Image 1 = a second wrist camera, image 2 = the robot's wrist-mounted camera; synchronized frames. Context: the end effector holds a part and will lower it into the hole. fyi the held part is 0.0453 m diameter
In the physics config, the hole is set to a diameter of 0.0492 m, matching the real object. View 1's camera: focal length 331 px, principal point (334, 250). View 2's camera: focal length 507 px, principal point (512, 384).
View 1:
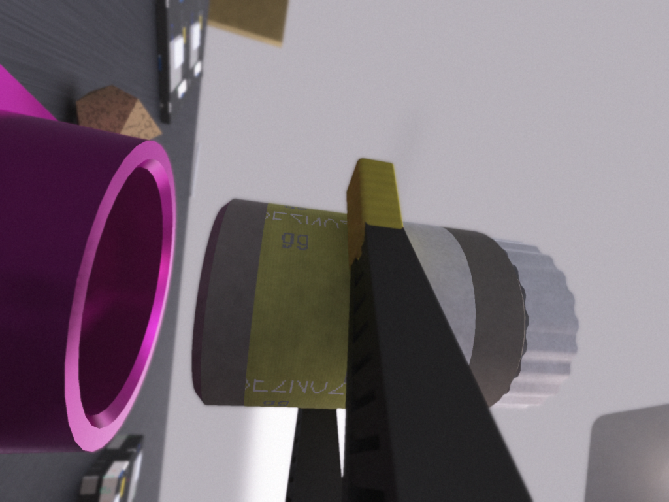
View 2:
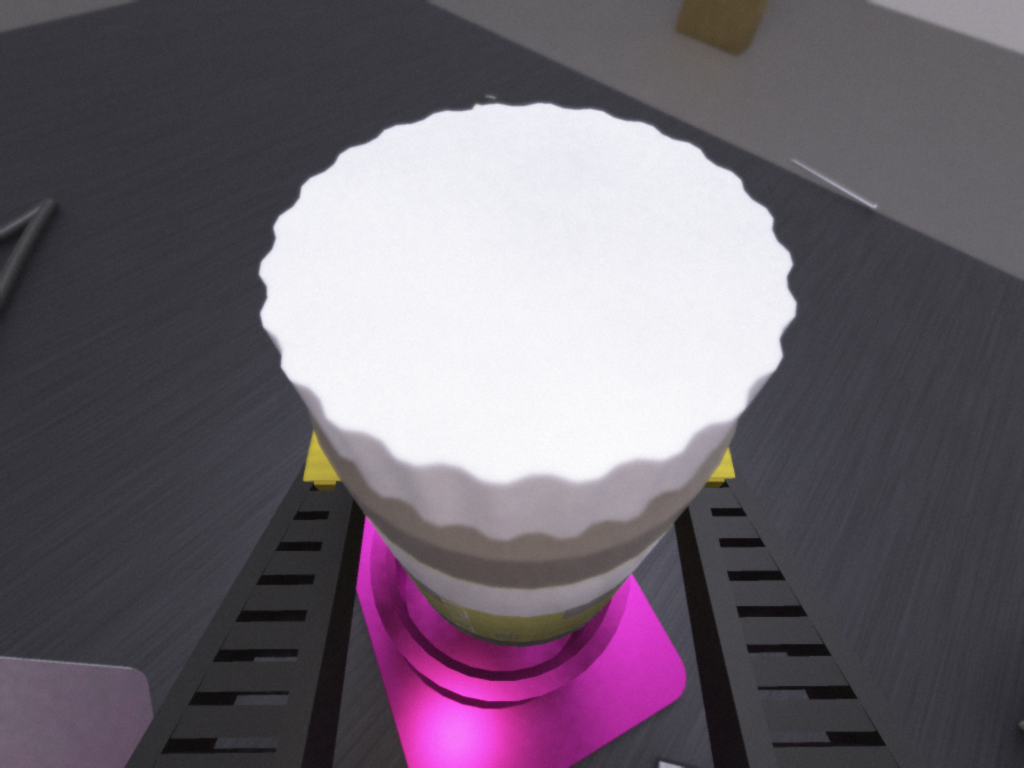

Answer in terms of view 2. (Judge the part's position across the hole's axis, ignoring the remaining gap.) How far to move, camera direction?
0.7 mm toward the camera.

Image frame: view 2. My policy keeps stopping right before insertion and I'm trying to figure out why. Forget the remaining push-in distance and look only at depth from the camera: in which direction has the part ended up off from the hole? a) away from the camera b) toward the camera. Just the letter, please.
a

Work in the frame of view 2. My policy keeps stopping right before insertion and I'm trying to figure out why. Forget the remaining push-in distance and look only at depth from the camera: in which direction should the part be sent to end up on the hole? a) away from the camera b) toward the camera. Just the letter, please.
b

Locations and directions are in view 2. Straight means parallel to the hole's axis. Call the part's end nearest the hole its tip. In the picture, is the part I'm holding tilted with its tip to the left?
No

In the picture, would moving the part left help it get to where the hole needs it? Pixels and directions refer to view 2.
Yes

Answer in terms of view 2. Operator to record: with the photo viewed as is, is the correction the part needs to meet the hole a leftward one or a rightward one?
Leftward

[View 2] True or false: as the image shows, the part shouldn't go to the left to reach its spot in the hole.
False

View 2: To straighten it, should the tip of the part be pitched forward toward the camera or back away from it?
The tip should be pitched forward toward the camera.
